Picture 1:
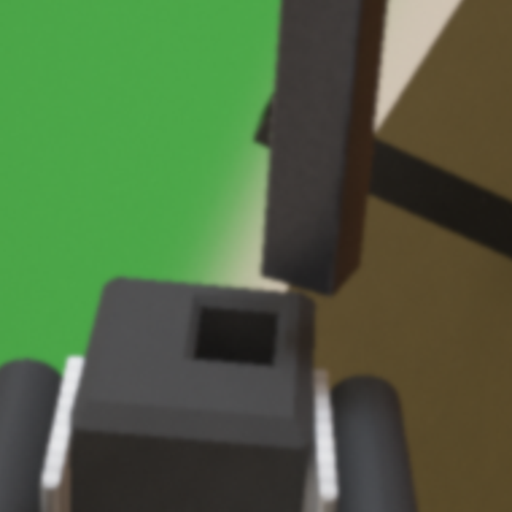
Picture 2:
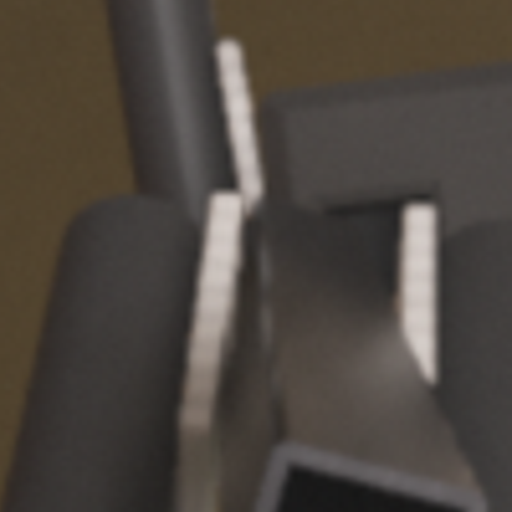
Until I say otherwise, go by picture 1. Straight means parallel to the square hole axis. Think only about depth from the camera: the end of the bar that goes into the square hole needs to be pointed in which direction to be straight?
Away from the camera

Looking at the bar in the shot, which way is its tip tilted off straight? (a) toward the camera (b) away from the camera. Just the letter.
a

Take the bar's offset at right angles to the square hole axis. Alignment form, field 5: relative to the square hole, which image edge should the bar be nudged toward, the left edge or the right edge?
Left edge

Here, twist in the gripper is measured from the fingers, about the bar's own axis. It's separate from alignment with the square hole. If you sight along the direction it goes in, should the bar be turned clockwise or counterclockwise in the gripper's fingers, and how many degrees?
Counterclockwise, 12 degrees

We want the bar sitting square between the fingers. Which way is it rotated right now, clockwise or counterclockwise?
Right now it's rotated clockwise, by 12°.

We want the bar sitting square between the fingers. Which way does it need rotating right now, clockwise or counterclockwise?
It needs rotating counterclockwise, by 12°.

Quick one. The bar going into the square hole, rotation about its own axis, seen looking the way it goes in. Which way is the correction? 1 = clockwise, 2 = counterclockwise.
2
